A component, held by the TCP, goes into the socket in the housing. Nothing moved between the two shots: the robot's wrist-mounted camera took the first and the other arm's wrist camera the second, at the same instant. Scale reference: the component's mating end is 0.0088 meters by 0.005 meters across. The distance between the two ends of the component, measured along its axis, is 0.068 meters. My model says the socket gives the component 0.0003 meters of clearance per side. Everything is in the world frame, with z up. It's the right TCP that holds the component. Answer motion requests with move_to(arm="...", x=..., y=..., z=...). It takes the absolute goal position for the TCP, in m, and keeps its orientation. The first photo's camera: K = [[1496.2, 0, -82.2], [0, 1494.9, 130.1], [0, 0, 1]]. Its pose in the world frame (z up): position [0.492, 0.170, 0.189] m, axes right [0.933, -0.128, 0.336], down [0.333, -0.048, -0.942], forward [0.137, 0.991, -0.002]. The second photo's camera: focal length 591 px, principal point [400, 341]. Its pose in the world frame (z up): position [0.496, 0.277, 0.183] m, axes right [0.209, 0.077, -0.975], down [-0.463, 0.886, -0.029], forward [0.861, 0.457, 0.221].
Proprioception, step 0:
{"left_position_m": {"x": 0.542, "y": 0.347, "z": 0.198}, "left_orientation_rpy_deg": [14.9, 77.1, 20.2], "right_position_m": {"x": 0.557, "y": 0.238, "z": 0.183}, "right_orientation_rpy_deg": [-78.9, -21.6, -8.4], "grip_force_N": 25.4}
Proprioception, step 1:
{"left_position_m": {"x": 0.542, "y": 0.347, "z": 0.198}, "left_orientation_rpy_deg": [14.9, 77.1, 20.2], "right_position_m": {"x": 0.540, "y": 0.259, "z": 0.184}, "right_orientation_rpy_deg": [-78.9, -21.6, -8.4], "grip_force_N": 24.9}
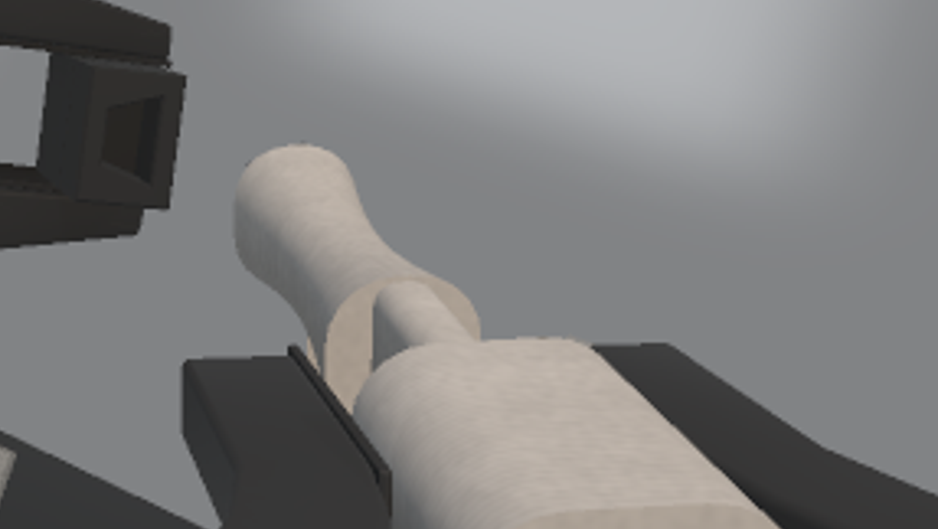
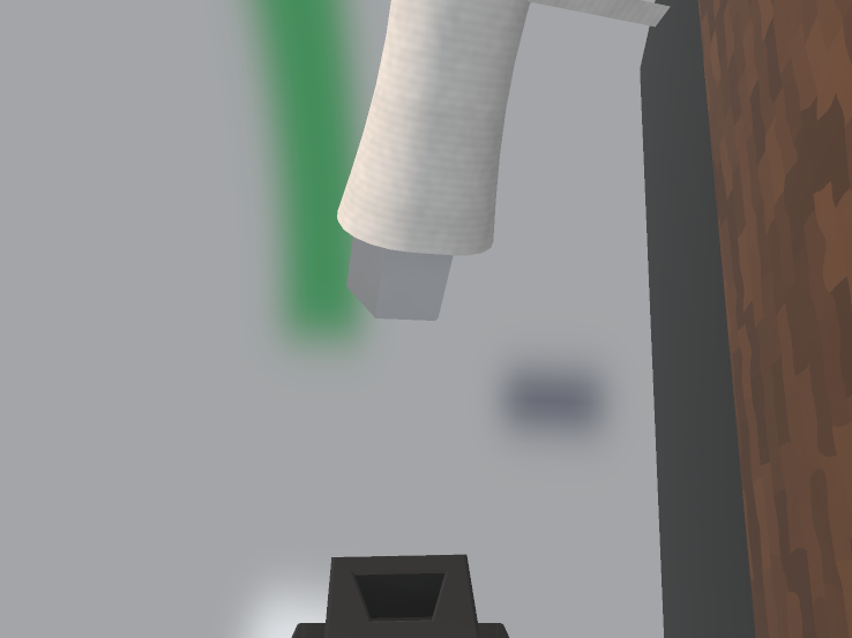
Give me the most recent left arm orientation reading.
[14.9, 77.1, 20.2]
